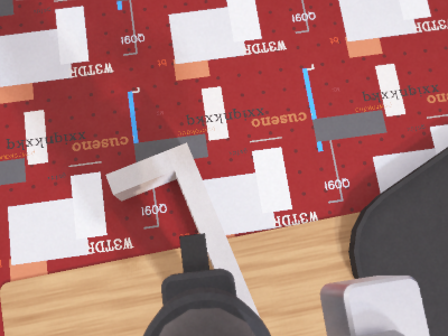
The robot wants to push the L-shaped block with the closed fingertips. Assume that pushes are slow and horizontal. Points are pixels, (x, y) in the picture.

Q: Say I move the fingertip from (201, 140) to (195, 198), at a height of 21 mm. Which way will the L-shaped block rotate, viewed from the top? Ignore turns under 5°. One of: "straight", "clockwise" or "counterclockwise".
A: counterclockwise
